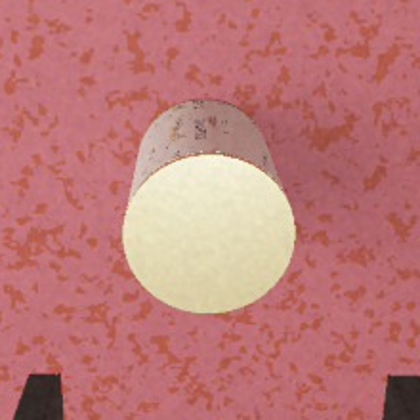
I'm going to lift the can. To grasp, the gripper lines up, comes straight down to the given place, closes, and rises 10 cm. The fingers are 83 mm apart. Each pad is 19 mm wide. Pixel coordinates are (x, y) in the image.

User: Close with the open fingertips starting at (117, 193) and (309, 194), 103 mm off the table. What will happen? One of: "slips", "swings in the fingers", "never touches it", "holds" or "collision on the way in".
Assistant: holds
